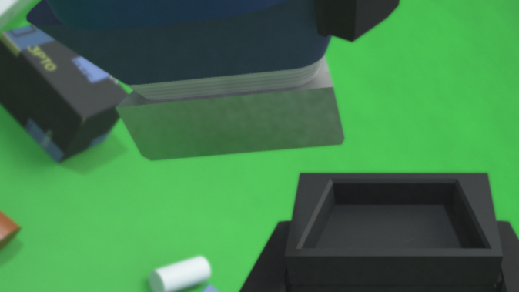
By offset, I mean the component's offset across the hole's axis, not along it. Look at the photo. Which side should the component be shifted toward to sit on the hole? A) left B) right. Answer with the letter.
B
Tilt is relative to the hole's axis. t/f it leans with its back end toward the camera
false
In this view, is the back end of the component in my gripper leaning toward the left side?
Yes
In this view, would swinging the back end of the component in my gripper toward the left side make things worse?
Yes
